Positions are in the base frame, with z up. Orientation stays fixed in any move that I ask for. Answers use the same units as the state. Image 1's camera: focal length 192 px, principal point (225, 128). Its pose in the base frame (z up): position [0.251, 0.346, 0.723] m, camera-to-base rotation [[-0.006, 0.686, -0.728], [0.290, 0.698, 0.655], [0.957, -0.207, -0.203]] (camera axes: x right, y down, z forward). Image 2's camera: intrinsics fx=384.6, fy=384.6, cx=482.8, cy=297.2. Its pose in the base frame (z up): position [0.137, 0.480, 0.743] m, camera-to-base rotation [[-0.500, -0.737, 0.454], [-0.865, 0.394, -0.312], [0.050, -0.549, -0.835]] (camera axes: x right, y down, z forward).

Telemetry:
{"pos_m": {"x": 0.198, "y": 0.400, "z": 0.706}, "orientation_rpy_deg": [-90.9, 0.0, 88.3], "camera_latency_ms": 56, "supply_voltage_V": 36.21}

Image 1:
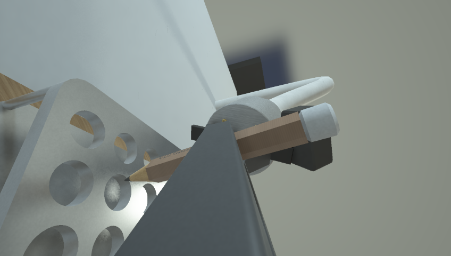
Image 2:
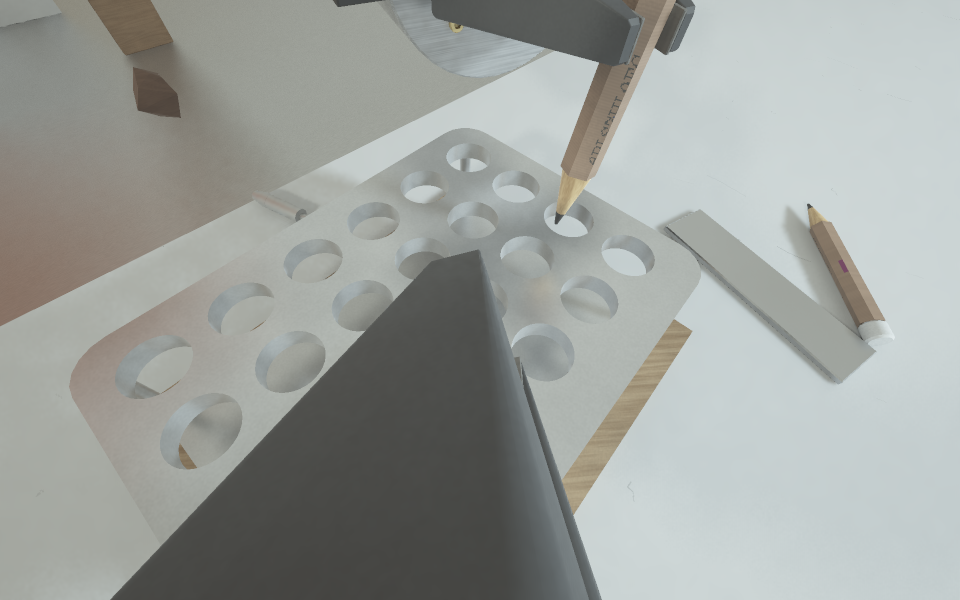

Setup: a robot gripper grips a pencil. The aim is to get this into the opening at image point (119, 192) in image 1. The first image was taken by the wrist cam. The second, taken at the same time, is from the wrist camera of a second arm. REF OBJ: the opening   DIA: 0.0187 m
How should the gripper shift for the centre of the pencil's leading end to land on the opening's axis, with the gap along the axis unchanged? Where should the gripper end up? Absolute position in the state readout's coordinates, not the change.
{"x": 0.198, "y": 0.409, "z": 0.706}
